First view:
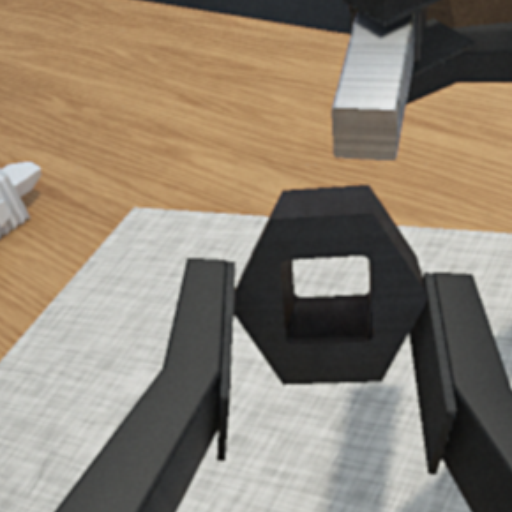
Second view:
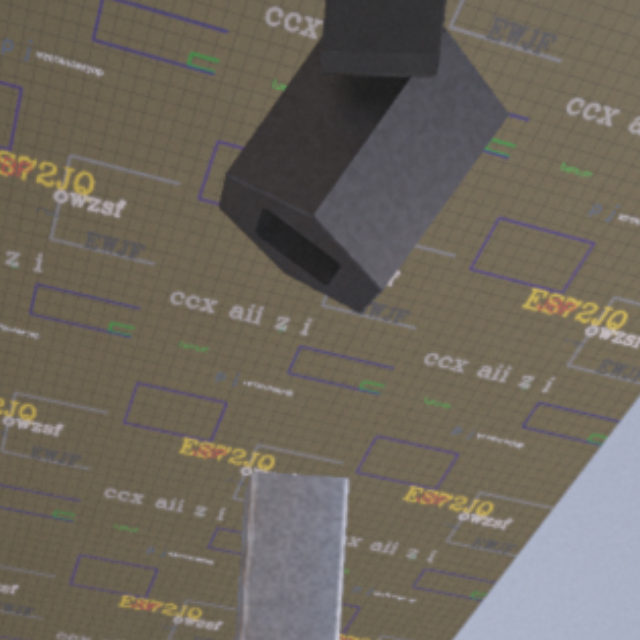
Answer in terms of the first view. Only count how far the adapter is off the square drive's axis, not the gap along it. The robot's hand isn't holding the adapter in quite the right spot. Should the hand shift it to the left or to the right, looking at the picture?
It should shift it to the right.
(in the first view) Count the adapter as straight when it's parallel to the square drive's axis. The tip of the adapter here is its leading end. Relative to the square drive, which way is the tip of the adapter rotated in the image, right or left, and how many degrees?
Left, 2 degrees
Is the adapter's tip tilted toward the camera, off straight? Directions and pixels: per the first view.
No.
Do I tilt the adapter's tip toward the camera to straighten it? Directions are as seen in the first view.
Yes.
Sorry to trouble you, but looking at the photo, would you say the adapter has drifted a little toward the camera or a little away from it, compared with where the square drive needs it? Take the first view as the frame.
away
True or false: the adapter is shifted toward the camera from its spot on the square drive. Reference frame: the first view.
False
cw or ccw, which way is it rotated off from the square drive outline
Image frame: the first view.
ccw
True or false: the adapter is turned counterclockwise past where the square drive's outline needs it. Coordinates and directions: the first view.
True
